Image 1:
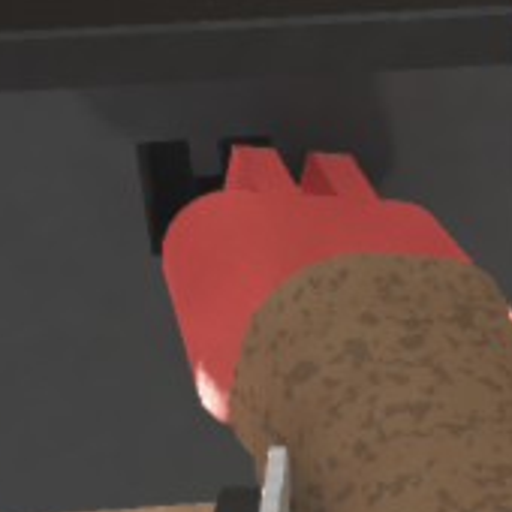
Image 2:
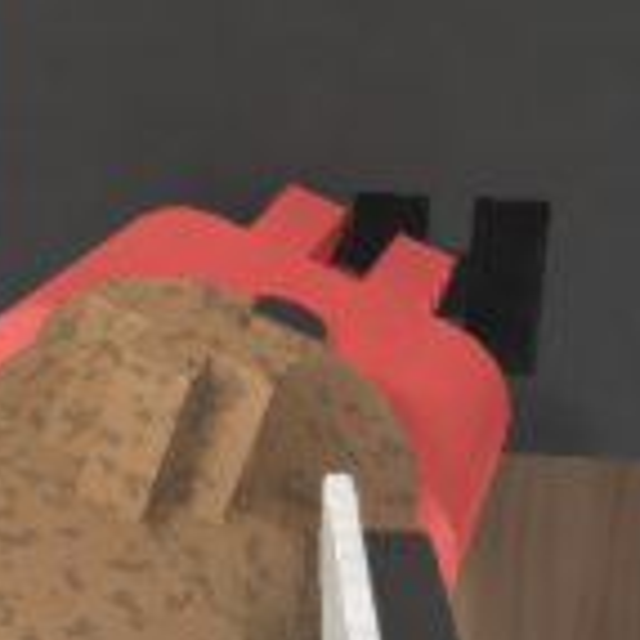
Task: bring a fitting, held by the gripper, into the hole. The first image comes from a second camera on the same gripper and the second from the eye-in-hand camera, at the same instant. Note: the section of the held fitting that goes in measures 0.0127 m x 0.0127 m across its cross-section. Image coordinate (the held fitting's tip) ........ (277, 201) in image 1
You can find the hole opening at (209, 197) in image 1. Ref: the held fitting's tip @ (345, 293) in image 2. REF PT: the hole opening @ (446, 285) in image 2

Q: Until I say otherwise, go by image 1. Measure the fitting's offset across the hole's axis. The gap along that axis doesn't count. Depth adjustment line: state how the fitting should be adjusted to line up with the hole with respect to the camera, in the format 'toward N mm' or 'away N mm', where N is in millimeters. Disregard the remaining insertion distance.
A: away 0.7 mm

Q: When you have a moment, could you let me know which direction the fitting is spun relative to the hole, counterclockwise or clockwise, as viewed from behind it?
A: Clockwise

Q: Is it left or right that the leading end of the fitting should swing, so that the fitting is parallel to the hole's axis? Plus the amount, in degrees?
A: 15° right

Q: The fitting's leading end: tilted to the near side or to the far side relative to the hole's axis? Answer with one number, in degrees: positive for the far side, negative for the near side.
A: 0

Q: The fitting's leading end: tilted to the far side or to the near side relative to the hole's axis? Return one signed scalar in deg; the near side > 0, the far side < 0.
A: 0
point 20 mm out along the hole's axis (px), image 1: (208, 305)
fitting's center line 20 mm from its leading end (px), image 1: (337, 306)
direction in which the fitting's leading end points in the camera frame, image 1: [-0.37, -0.61, 0.70]
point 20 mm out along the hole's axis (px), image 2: (445, 415)
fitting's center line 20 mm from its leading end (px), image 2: (254, 410)
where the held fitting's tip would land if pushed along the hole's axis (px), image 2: (346, 282)
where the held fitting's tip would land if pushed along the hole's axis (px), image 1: (277, 191)

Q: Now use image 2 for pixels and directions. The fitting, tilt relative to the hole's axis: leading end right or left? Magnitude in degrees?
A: 15° right

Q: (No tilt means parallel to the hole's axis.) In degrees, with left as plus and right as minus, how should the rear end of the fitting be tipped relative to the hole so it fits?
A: -15°

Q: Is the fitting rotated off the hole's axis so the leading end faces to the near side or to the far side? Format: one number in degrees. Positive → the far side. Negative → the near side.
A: 1
